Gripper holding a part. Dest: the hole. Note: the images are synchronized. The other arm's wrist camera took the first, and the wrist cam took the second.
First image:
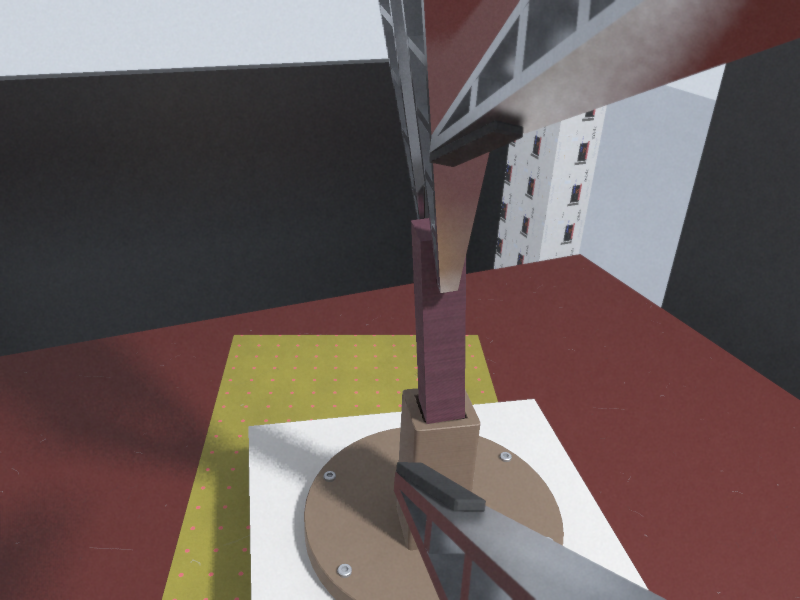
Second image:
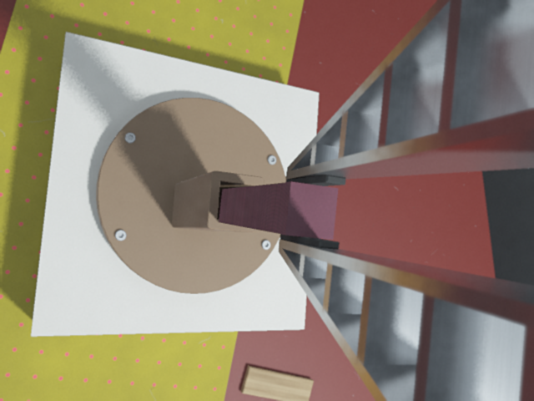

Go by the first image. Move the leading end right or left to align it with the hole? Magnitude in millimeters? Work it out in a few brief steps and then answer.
Leading end at [441, 407], hole at [440, 406]
Gap along the axis ≈ 1.5 mm
Pushed straight in, it lands at [441, 410]
Its miss has a component of 0.9 px right
Scale that way ≈ 2.23 px/mm
Offset = 0.9 / 2.23 = 0.4 mm
=> Left, 0.4 mm

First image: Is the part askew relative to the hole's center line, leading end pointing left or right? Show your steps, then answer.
Leading end at [441, 407]
50 mm back along its center line: [439, 316]
If it were straight, that would be at [449, 311]
The difference has a component of 9.7 px left
At about 2.46 px/mm, that's 9.7 / 2.46 = 3.9 mm
Its back end leans asin(3.9 / 50) = 4° that way, so its leading end points right
=> Right

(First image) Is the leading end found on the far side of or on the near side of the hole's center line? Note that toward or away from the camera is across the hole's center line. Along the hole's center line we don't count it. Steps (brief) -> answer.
The first image: leading end at [441, 407], hole at [440, 406]
The second image: leading end at [236, 207], hole at [236, 202]
Let g be the gap along the axis, d the offset away from the first image's camera, and s the offset to the right in the first image
s ≈ 0.4 mm
In the first image it looks -0.7 mm out along the axis: 0.79 g + 0.62 d = -0.7
In the second image it looks 2.9 mm across the axis (down is positive): -0.86 d + 0.5 s = 2.9
Solving: g = 1.6 mm, d = -3.1 mm
=> Near side

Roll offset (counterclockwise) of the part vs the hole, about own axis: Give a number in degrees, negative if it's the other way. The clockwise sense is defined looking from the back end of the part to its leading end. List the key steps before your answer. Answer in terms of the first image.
Across its leading end, its midline runs from [422, 410] to [459, 404]
Matched to the hole, that would run from [422, 411] to [459, 404]
So it's rolled about 1° clockwise
=> -1

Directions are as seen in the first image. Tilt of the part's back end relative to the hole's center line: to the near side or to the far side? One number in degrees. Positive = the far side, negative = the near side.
-5

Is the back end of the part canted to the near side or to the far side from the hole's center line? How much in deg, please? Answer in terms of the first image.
Near side, 5 deg

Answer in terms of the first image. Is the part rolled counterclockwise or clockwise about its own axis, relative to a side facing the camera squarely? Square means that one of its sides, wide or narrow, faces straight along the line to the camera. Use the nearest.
Counterclockwise
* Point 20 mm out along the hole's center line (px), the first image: [443, 369]
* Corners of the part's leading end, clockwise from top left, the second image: [222, 189], [254, 193], [250, 225], [218, 222]
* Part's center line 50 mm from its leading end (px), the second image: [269, 209]
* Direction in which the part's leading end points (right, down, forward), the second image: [-0.34, 0.00, 0.94]
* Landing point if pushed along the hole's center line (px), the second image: [235, 207]

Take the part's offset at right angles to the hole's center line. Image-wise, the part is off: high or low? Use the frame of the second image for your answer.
Low

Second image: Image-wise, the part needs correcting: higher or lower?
Higher

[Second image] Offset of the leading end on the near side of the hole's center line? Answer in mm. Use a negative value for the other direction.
1.1

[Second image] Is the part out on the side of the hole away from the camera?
No
